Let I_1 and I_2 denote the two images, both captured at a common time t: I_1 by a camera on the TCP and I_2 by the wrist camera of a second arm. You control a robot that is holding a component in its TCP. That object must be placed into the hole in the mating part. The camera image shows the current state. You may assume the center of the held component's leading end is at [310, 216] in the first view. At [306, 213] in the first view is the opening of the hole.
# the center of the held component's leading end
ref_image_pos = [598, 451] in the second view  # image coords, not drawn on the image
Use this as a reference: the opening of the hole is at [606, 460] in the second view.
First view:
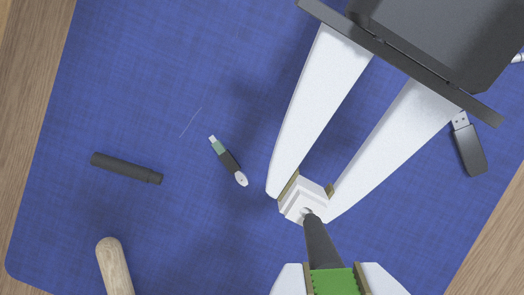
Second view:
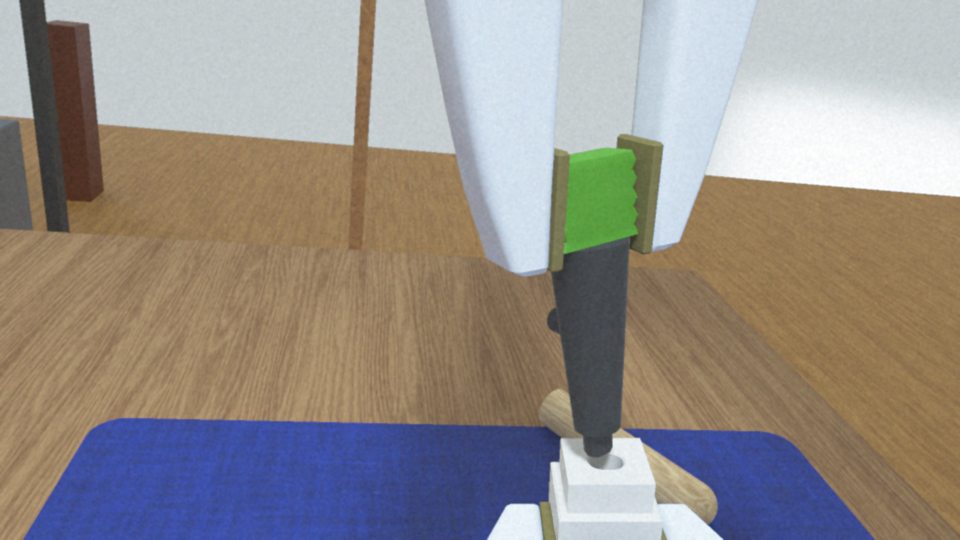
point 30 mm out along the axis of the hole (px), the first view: [317, 248]
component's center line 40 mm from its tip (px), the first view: [330, 280]
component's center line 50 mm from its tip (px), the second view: [584, 167]
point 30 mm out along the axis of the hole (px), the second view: [618, 306]
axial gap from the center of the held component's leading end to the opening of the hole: 2 mm
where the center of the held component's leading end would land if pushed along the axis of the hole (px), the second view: [597, 460]
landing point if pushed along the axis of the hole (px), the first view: [309, 214]

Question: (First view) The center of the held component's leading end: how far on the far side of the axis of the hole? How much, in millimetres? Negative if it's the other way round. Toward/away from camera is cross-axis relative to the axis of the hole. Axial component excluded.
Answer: 1

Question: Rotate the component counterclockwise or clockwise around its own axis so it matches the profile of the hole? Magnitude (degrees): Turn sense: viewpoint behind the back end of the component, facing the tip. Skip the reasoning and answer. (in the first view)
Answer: clockwise, 31°

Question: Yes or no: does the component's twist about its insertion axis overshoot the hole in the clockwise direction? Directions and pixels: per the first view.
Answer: No

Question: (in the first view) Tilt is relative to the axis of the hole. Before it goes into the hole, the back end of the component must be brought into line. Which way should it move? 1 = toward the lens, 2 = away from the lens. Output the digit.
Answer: 1

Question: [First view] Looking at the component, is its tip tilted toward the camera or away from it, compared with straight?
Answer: toward
